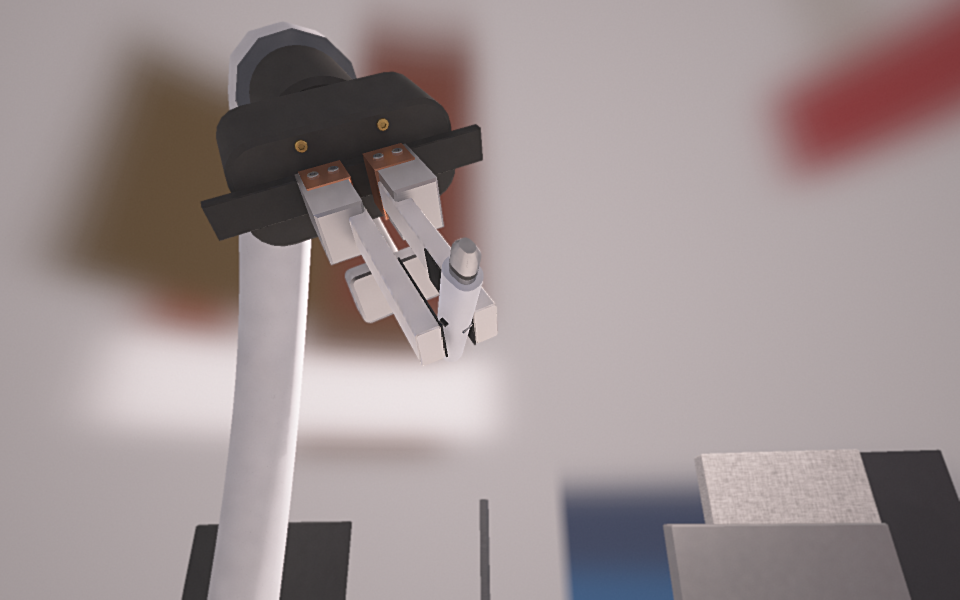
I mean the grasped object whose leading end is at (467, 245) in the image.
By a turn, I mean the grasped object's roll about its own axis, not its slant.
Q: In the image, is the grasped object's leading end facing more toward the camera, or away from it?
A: Toward
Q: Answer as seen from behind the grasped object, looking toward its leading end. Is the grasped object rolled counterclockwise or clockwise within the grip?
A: Clockwise
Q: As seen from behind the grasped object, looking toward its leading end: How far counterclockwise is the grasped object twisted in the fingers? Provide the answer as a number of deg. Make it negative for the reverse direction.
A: -20
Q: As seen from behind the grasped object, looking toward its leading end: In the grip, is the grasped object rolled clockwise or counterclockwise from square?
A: Clockwise
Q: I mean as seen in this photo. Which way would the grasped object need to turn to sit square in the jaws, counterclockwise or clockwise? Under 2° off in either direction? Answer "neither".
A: Clockwise
